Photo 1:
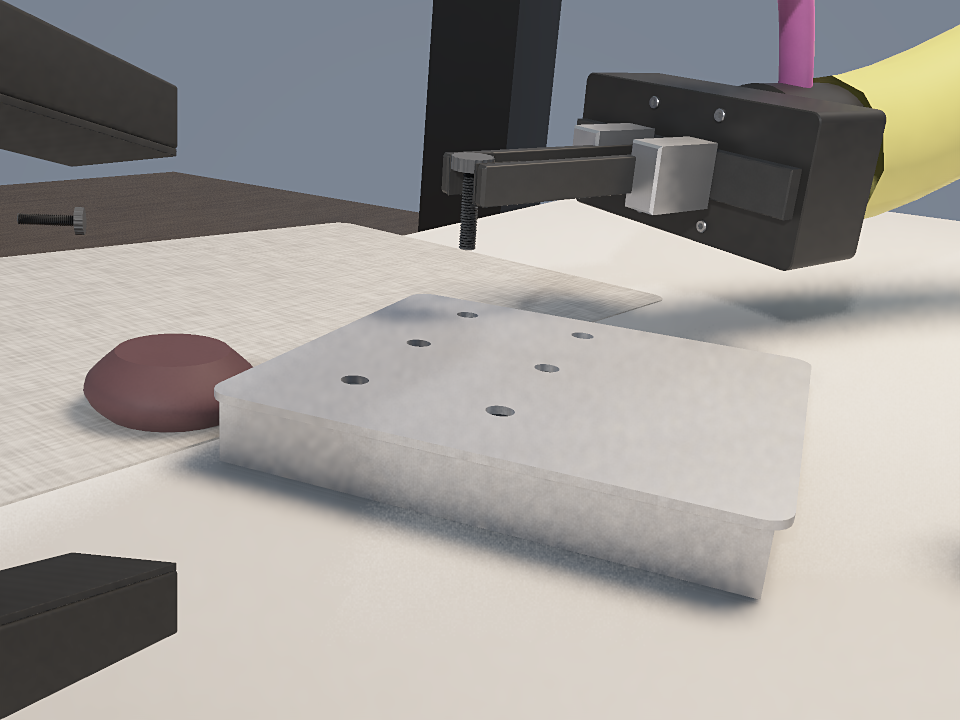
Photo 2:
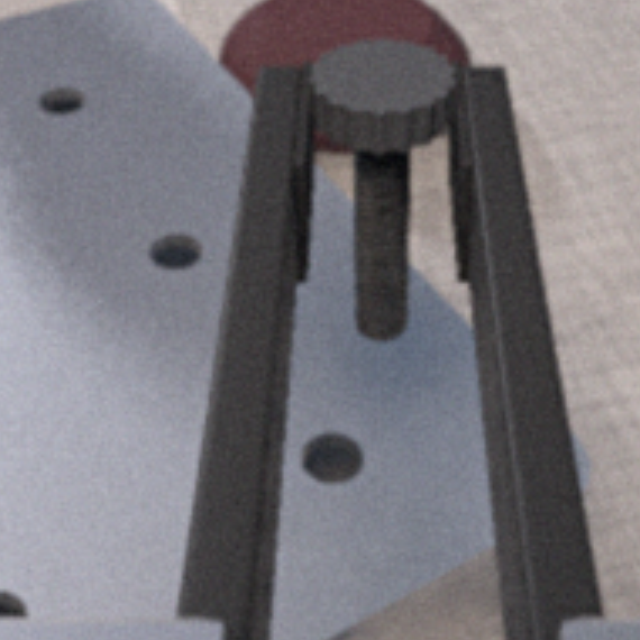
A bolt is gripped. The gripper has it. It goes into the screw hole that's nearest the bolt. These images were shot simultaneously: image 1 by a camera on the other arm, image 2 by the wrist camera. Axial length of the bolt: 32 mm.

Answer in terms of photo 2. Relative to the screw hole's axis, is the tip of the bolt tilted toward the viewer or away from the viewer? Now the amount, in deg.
Toward, 3 degrees
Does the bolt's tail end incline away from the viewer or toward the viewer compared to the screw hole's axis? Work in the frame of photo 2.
Away
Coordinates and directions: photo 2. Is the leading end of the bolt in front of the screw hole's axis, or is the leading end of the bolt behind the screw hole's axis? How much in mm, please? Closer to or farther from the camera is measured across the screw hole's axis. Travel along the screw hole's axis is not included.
0 mm
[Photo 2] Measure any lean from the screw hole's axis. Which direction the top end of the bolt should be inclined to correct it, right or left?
It should be inclined to the right.
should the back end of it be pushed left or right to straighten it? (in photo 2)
right
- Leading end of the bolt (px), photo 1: (467, 248)
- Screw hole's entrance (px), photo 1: (467, 314)
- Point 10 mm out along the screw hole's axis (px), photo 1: (469, 287)
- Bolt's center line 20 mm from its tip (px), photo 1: (470, 191)
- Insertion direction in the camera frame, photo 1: [-0.09, 0.95, 0.30]
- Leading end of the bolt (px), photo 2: (381, 324)
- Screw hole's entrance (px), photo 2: (332, 457)
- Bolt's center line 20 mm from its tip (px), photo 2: (382, 173)
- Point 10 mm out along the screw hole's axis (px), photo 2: (336, 399)
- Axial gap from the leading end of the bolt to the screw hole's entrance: 23 mm
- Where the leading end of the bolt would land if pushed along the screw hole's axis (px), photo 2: (369, 463)
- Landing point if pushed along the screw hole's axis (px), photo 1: (461, 311)
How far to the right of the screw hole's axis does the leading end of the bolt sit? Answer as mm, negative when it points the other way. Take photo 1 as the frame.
-2
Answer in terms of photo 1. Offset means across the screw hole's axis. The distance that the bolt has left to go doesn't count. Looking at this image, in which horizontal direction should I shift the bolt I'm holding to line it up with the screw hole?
To the right.
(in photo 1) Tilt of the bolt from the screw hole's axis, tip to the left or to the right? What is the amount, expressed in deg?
Right, 1 degree
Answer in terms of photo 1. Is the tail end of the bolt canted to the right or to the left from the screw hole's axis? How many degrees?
Left, 1 degree
